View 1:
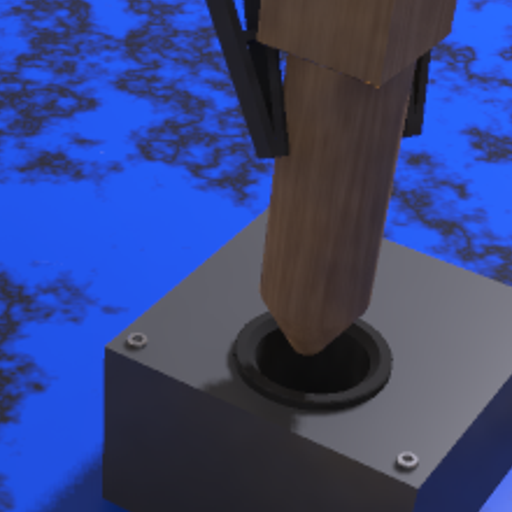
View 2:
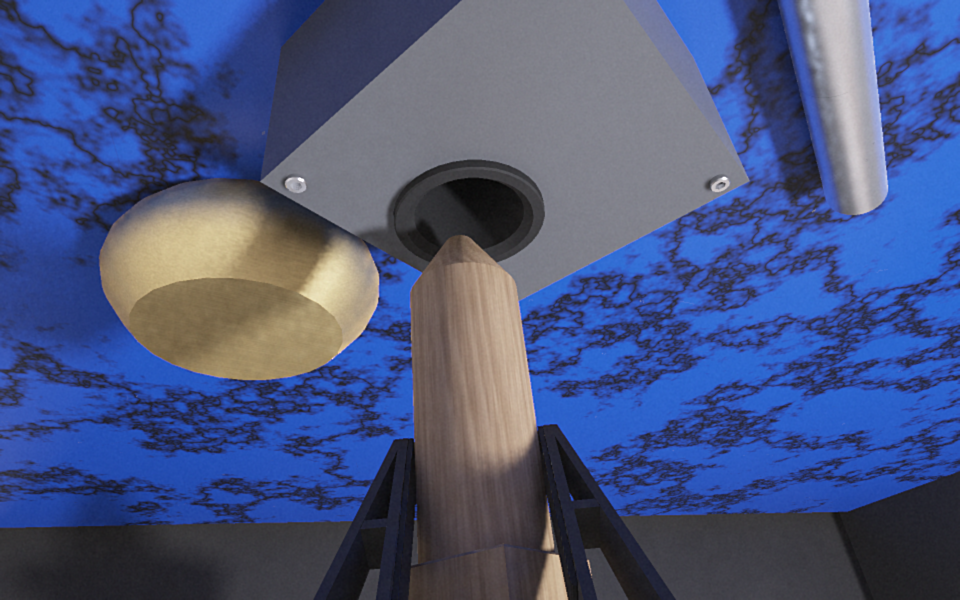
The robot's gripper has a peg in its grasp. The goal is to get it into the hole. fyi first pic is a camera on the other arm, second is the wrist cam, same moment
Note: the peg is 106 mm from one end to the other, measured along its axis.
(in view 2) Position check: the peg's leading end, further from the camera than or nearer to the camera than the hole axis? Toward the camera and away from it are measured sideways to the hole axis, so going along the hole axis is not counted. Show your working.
View 2: tip at x=459, y=243, hole at x=470, y=223
View 1: tip at x=306, y=346, hole at x=313, y=351
Let g be the gap along the axis, d the offset away from view 2's camera, and s the offset to the right in view 2
s ≈ -3.1 mm
In view 2 it looks 4.5 mm out along the axis: 0.76 g + 0.65 d + 0.01 s = 4.5
In view 1 it looks 1.0 mm out along the axis: 0.8 g - 0.54 d + 0.27 s = 1.0
Solving: g = 3.9 mm, d = 2.4 mm
So: further

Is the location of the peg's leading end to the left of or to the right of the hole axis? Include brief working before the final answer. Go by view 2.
Tip at x=459, y=243, hole at x=470, y=223
Gap along the axis ≈ 3.9 mm
Pushed straight in, it lands at x=457, y=231
Its miss has a component of 12.7 px to the left
Scale that way ≈ 4.15 px/mm
Offset = 12.7 / 4.15 = 3.1 mm
So: left

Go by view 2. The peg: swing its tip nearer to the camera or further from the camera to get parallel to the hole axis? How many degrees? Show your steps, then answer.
If it were straight, the peg would be seen about 51° from end-on
It's seen about 52° from end-on
Its tail end leans 52 - 51 = 1° further from the camera, so its tip points nearer to the camera
So: further, 1 deg

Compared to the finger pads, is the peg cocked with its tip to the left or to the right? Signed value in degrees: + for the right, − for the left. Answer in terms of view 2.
0
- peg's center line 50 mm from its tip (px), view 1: x=338, y=144
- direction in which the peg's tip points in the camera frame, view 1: [-0.03, 0.68, 0.73]
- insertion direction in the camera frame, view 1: [-0.02, 0.69, 0.72]
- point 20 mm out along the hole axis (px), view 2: x=476, y=292
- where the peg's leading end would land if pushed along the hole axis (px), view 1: x=304, y=359
